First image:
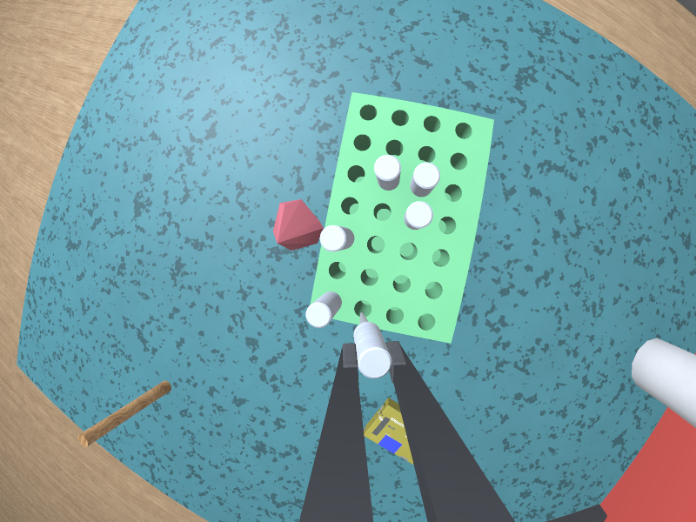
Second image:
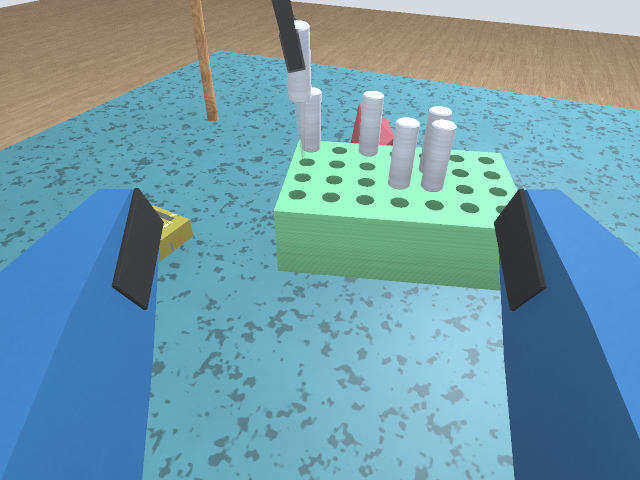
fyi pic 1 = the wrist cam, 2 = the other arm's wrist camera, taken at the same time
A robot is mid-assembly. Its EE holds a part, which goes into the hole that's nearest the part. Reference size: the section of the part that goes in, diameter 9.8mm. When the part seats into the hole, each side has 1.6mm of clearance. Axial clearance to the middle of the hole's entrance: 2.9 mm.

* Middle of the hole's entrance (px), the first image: (362, 308)
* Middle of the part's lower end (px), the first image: (361, 313)
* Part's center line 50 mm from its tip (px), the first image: (366, 333)
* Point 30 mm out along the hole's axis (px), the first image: (359, 317)
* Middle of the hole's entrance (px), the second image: (306, 162)
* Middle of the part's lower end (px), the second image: (303, 158)
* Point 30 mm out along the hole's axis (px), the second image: (306, 126)
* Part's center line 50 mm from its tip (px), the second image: (300, 101)
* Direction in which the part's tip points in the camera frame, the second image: [0.00, 0.67, 0.74]
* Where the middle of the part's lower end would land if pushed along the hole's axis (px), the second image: (303, 161)
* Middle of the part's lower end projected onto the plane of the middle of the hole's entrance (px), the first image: (361, 312)
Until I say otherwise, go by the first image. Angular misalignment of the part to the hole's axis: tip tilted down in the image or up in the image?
Up
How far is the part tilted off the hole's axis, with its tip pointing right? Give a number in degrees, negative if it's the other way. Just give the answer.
-9
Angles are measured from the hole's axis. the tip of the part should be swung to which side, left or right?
right
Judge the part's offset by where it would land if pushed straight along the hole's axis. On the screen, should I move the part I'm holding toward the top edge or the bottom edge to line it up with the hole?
top
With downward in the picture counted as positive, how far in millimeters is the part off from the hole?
+3 mm
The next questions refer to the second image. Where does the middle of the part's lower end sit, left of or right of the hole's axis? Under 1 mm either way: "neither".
Left
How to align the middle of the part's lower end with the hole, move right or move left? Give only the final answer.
Right
